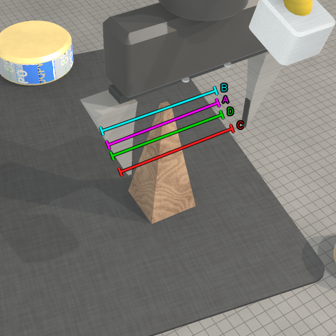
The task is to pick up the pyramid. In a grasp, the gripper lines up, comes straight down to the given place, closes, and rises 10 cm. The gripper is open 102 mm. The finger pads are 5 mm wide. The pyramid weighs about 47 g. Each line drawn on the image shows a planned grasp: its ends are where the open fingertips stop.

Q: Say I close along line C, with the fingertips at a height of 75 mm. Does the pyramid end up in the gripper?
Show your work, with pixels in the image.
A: Open fingertips: (120, 172) and (232, 128)
Way in: clear.
Between the pads: nothing. They close 10 mm to the side of it.
Answer: No
